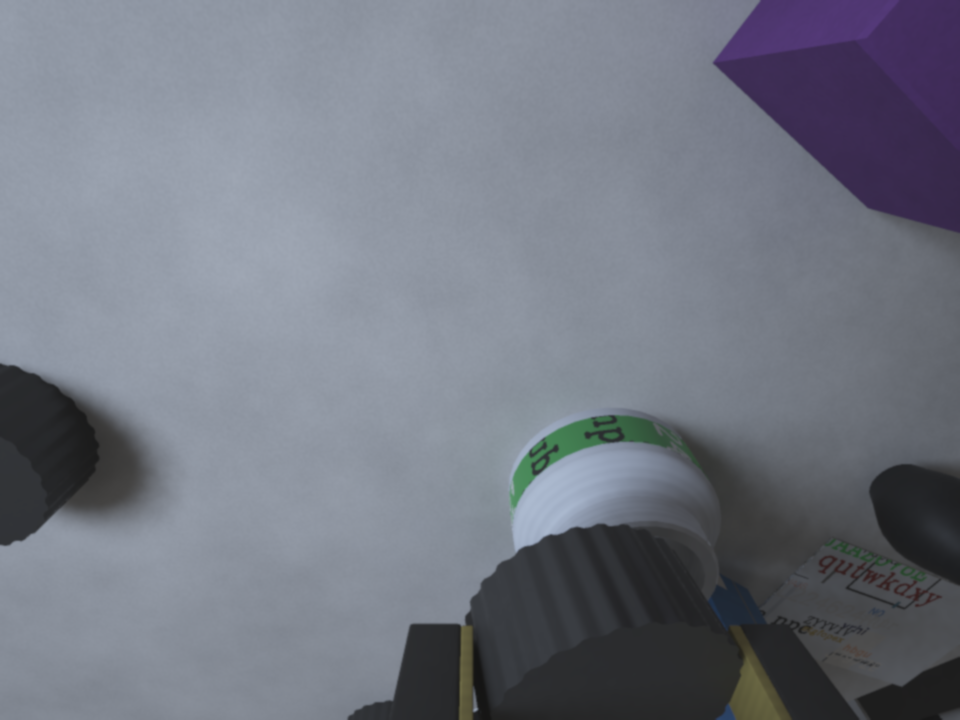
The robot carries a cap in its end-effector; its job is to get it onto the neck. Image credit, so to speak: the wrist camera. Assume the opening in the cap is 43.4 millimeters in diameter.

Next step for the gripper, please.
Tilt the cap's back end 8.8 deg left and 3.3 deg towards the camera, pivoting on its leading end. Move the cap 14.0 mm right and 17.2 mm away from the camera. Then slide it straight on.
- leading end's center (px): x=576, y=607
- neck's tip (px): x=634, y=586
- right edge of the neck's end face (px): x=716, y=569
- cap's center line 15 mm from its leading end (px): x=603, y=678
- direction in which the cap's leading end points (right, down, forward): [-0.18, -0.46, 0.87]
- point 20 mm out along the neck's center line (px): x=660, y=666
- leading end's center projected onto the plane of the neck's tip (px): x=564, y=552
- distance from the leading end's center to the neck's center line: 22.1 mm
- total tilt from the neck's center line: 9.4 deg
